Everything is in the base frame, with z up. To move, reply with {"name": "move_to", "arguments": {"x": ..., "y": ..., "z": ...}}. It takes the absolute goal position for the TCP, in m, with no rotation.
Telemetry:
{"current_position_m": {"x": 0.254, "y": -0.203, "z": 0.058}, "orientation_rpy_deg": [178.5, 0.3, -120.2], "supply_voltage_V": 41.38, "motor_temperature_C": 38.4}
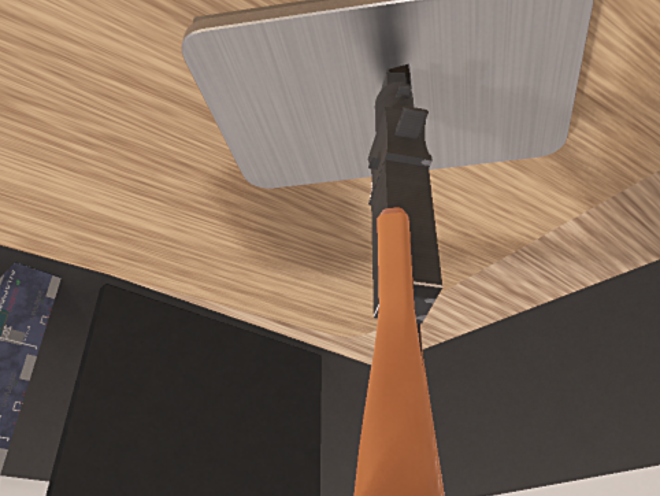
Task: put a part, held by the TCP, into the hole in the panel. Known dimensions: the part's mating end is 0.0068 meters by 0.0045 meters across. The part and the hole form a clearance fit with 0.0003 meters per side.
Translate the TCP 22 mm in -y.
{"name": "move_to", "arguments": {"x": 0.254, "y": -0.225, "z": 0.058}}

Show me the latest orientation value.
[178.5, 0.3, -120.2]
